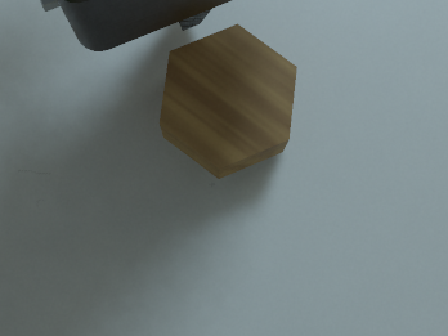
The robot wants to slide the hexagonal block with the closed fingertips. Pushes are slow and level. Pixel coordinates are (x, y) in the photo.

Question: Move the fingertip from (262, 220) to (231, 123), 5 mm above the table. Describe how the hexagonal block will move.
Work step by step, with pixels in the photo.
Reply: In the photo, it goes mostly up.
The center of mass is at (227, 103). Projected to the push's height, it's at (227, 108).
The push's line passes through the center of mass.
Pushing up, through the center of mass, slides it with almost no turn.
Answer: It slides along with almost no turn.
